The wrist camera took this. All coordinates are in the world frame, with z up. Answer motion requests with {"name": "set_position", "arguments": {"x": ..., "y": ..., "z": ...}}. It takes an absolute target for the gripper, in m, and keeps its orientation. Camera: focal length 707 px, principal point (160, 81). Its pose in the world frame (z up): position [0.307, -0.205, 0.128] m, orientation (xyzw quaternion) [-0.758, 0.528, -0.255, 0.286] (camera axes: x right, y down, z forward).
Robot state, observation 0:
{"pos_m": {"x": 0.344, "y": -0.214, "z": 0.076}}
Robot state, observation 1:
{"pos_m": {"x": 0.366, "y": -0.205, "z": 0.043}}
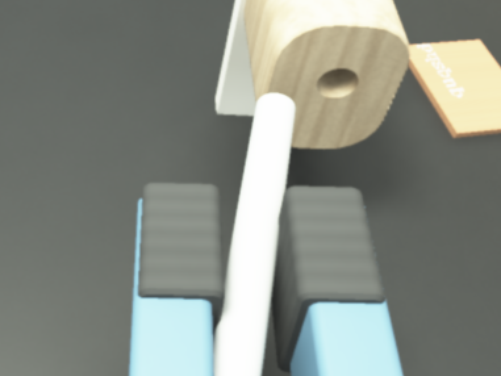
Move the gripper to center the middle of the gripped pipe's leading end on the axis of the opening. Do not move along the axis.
{"name": "set_position", "arguments": {"x": 0.370, "y": -0.217, "z": 0.040}}
